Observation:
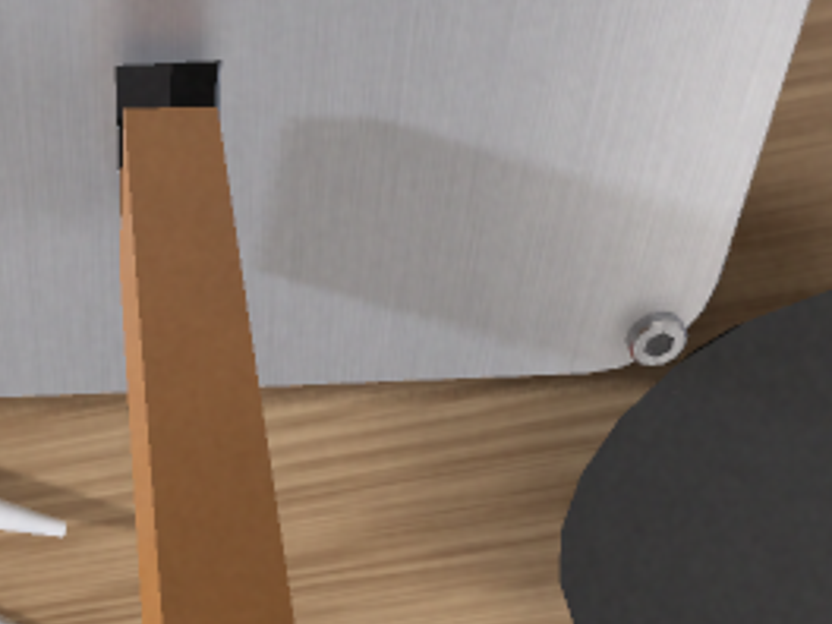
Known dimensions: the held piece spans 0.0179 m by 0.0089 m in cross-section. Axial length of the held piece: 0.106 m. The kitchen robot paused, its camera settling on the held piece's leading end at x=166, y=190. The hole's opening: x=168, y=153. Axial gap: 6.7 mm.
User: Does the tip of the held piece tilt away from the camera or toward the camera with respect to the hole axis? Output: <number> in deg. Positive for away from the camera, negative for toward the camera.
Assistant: -2
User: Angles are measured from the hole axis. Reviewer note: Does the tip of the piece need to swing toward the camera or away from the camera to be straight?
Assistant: The tip needs to swing 2° away from the camera.
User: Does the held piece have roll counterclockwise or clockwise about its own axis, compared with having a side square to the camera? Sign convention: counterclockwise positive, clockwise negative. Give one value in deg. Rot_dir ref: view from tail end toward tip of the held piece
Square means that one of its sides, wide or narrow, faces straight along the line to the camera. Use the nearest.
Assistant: -8
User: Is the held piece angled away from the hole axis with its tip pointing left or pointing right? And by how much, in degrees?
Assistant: left, 1°
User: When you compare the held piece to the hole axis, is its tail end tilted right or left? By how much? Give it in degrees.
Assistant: right, 1°
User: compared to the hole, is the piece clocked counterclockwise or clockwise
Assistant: clockwise
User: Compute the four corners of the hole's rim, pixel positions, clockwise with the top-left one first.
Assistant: x=115, y=65, x=221, y=60, x=217, y=234, x=121, y=238
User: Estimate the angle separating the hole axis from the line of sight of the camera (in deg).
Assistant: 30°
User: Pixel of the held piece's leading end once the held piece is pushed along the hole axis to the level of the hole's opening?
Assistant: x=163, y=155
